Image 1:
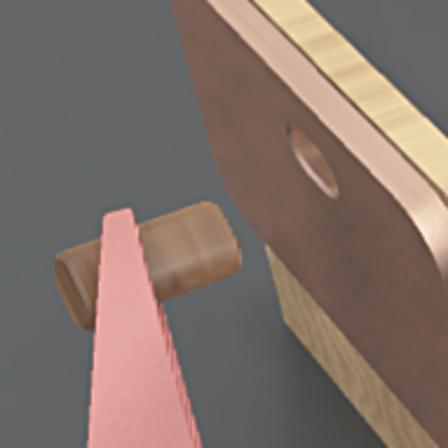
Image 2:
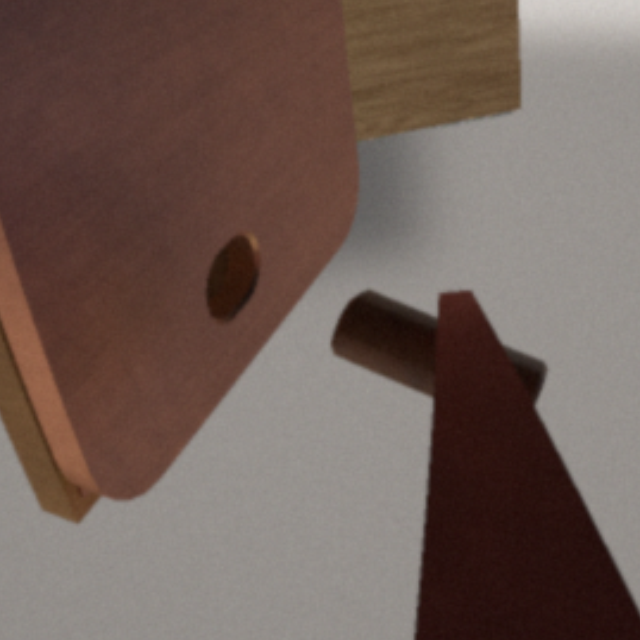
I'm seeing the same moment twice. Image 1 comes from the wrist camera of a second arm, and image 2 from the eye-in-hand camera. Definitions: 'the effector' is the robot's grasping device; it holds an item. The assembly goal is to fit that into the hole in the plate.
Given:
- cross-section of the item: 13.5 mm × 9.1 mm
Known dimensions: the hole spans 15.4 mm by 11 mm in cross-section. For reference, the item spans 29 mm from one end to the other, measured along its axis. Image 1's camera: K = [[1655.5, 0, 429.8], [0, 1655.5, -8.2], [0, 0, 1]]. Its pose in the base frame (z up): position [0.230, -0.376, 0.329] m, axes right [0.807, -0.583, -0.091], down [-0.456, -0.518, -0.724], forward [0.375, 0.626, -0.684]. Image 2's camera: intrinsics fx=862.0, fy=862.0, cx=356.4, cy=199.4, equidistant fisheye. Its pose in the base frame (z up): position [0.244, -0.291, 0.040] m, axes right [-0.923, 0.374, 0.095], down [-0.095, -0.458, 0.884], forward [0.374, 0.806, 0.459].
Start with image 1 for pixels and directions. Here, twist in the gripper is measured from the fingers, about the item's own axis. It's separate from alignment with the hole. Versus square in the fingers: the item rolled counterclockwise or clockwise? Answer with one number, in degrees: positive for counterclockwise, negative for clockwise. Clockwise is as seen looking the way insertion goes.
-24

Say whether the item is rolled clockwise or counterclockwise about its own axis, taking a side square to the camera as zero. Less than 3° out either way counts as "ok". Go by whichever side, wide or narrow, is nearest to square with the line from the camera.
counterclockwise

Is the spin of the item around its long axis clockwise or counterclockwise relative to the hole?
clockwise

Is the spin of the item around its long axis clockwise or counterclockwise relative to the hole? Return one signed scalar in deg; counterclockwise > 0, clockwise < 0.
-24

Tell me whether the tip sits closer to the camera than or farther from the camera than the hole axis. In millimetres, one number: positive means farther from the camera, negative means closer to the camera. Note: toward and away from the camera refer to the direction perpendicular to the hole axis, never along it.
-3.7

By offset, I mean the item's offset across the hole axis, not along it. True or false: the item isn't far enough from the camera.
True

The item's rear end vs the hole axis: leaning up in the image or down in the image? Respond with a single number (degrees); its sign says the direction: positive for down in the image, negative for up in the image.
-10

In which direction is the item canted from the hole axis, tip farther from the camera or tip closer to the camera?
farther

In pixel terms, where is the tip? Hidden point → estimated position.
(223, 236)

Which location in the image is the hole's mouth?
(311, 160)

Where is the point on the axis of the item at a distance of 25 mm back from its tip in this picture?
(90, 285)

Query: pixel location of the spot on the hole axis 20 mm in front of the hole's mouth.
(214, 217)

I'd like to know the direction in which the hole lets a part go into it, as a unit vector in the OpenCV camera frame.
[0.81, -0.46, 0.38]

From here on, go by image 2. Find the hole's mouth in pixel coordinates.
(234, 277)

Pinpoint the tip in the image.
(347, 319)

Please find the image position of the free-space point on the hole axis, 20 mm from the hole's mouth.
(353, 295)

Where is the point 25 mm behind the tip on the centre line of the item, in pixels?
(512, 389)

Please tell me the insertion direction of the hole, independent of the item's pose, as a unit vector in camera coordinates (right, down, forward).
[-0.92, -0.10, 0.37]

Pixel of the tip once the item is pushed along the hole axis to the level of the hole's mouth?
(219, 298)

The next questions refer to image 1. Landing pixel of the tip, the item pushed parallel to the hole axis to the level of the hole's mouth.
(326, 174)
